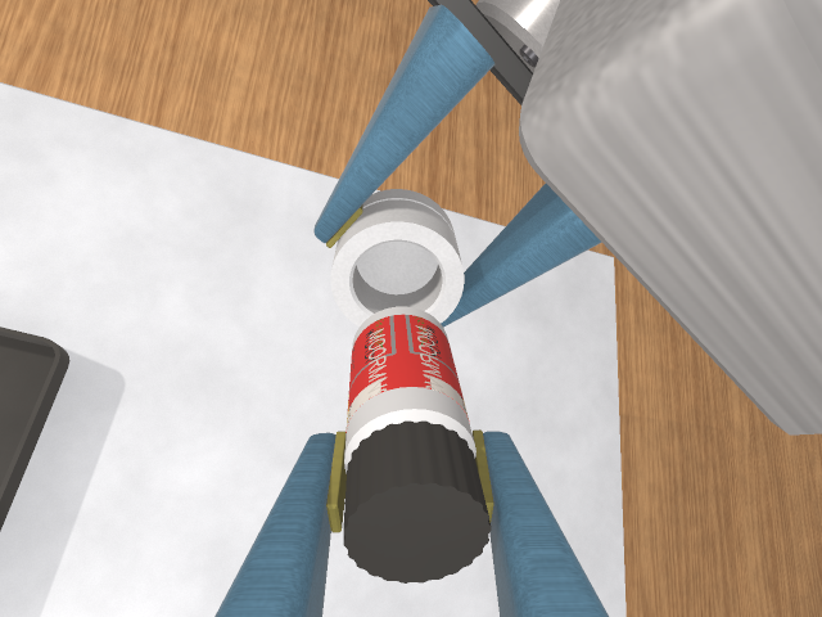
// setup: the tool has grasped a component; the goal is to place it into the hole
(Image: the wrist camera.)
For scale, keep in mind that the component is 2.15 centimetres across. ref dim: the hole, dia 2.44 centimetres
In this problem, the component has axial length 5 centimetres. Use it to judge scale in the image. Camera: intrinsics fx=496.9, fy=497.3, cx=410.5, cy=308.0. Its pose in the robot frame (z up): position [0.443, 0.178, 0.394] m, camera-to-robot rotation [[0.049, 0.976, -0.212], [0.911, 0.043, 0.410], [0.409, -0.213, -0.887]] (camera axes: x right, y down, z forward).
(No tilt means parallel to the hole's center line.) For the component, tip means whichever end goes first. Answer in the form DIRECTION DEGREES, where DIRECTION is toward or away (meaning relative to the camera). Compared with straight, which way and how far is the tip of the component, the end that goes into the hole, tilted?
away 6

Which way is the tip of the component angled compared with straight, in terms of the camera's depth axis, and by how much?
Away from the camera, 6°

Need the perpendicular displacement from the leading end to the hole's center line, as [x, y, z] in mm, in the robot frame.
[-0.1, -0.4, 0.0]

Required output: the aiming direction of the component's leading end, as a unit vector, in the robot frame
[-0.64, 0.28, -0.71]

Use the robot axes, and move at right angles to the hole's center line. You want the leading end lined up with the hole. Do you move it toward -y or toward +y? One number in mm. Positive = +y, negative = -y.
-0.4

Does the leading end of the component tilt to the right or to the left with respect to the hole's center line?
left
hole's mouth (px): [397, 283]
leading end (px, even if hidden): [400, 344]
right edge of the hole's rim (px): [442, 283]
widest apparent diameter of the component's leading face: 77 px
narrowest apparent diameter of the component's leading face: 65 px
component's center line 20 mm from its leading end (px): [405, 400]
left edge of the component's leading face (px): [361, 346]
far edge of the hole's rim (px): [398, 320]
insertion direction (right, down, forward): [-0.03, -0.55, 0.84]
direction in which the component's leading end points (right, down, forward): [-0.07, -0.46, 0.88]
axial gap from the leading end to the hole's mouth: 26.7 mm
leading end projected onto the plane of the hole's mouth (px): [399, 284]
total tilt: 6°
